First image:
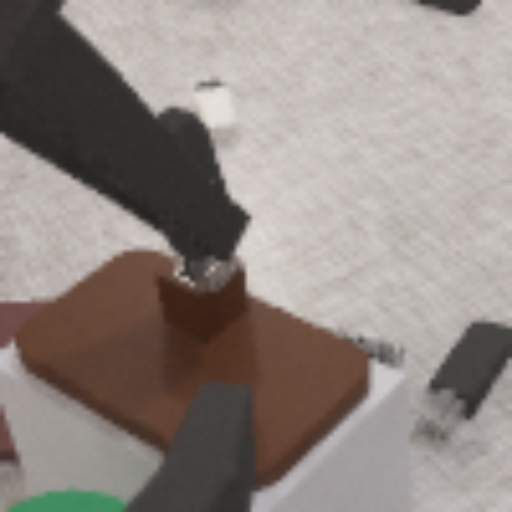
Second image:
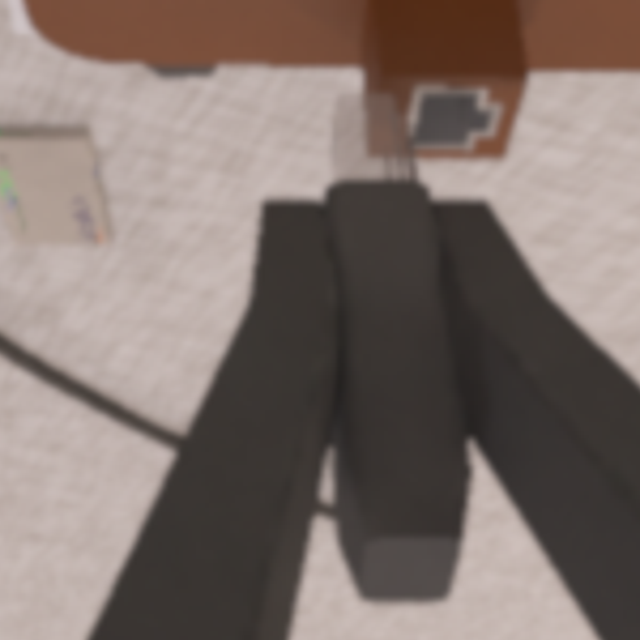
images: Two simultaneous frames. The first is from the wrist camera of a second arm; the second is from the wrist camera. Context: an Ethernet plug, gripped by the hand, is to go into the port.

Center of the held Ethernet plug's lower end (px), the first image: (218, 276)
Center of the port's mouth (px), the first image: (198, 267)
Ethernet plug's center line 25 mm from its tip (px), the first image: (195, 210)
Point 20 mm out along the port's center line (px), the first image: (189, 208)
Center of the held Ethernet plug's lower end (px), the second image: (361, 126)
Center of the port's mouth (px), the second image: (444, 119)
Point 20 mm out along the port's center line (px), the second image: (459, 268)
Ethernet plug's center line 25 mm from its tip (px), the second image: (380, 301)
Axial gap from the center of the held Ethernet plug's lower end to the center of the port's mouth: 3 mm
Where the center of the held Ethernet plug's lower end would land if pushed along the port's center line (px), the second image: (359, 105)
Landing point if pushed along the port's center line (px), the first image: (220, 285)

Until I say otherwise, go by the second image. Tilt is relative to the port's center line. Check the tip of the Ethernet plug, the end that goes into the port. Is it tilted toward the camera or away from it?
Away from it

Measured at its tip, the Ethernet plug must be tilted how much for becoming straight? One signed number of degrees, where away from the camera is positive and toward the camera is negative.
-9°

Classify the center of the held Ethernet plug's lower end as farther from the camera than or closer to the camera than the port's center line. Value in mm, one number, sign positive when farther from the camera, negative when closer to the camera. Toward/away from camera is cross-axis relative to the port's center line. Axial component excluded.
-4

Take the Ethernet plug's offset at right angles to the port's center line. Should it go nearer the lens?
No

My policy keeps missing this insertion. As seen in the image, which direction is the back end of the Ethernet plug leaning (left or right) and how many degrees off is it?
Right, 3 degrees
